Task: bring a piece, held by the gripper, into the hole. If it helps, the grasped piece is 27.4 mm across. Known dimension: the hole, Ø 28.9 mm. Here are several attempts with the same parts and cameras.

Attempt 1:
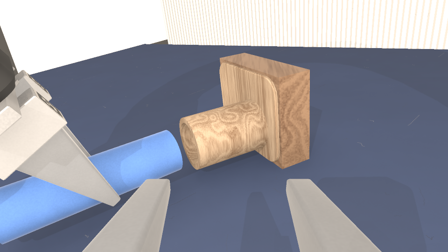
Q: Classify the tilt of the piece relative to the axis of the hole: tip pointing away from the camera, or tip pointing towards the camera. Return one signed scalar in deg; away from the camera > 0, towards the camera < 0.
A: 7
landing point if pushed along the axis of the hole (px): (189, 144)

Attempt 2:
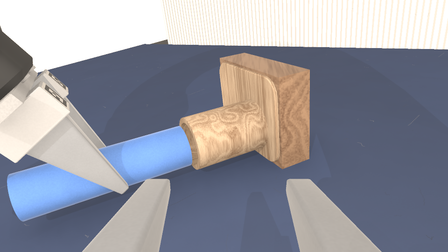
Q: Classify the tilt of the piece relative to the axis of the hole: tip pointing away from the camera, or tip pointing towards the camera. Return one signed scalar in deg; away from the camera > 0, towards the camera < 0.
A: 0
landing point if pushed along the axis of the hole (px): (188, 144)

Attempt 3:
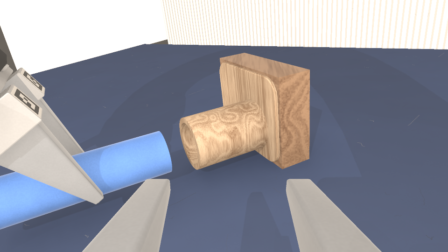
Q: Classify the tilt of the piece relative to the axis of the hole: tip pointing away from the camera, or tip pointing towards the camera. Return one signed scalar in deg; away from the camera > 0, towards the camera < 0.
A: 0
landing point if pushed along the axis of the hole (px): (189, 143)

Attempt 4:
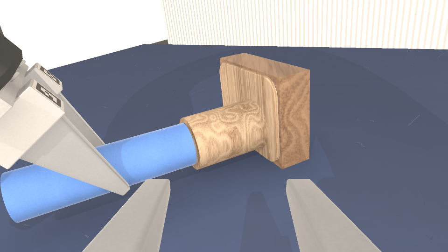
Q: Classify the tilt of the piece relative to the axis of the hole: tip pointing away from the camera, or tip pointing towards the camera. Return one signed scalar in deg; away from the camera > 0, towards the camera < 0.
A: -1
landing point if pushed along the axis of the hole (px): (192, 142)

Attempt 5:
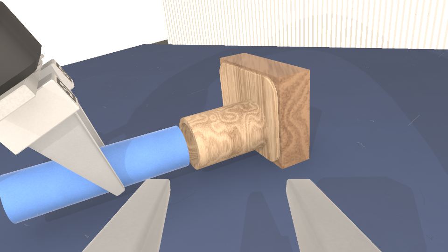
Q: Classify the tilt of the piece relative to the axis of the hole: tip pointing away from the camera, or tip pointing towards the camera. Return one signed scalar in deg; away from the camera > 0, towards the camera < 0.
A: 0
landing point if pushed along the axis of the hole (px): (189, 143)

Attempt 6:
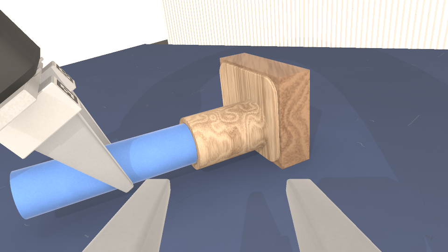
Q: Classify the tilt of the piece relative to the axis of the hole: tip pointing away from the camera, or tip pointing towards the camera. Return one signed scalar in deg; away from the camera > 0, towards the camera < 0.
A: 0
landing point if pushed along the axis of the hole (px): (189, 143)

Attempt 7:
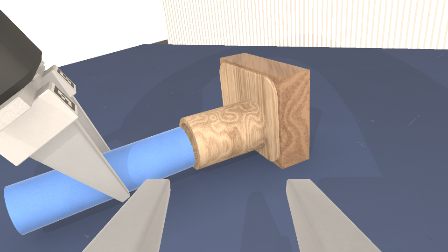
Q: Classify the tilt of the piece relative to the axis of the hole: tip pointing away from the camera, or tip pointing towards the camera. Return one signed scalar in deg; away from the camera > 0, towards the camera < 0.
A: 1
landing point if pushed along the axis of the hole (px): (190, 145)

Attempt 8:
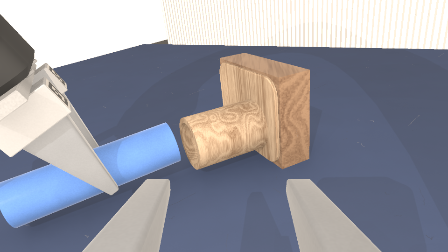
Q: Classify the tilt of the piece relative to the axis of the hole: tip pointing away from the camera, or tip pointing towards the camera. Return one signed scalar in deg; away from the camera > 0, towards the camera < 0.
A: -3
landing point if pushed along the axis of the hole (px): (185, 137)
